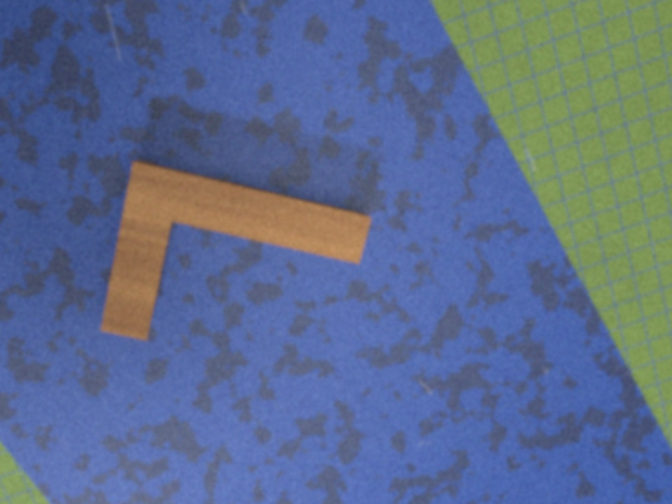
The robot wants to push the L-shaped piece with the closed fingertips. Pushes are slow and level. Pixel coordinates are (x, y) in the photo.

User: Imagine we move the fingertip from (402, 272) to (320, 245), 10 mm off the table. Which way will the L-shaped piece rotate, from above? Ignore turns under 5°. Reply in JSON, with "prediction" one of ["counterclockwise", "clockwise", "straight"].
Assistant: {"prediction": "straight"}
